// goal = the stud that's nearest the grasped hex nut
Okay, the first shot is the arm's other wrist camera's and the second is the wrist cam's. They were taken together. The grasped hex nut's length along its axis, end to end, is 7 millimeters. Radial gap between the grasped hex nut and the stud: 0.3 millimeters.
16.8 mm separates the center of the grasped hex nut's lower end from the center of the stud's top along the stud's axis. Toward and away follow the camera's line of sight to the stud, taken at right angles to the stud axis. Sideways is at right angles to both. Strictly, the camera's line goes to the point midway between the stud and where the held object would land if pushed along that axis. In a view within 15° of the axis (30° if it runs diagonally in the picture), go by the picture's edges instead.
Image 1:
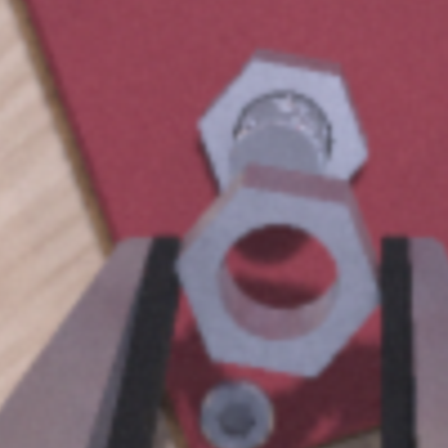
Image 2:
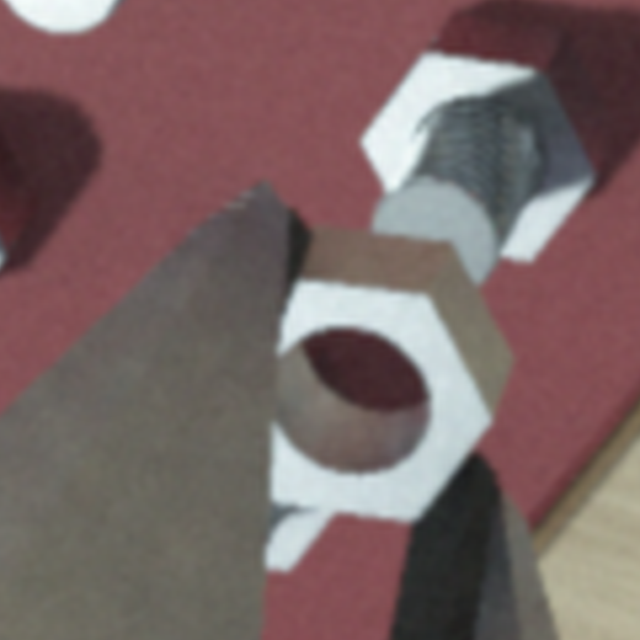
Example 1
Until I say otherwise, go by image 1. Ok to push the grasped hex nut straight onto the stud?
Not yet. Tilt the grasped hex nut's tail end 3° toward the top of the picture, pivoting on its leading end. Move the grasped hex nut 1.4 mm to the left and 2.6 mm toward the top of the picture. Then push it straight on.
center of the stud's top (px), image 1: (276, 169)
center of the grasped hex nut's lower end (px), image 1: (283, 253)
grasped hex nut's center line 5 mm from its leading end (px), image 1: (279, 274)
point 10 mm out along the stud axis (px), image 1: (269, 197)
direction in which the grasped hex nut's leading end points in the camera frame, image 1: [0.01, -0.16, 0.99]
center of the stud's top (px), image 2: (433, 241)
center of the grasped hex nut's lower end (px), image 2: (379, 339)
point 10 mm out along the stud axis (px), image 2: (390, 322)
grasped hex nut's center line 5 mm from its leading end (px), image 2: (358, 384)
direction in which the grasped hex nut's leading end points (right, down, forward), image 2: [0.13, -0.27, 0.95]
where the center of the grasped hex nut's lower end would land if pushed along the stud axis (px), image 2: (454, 201)
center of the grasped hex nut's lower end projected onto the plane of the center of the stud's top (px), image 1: (293, 200)
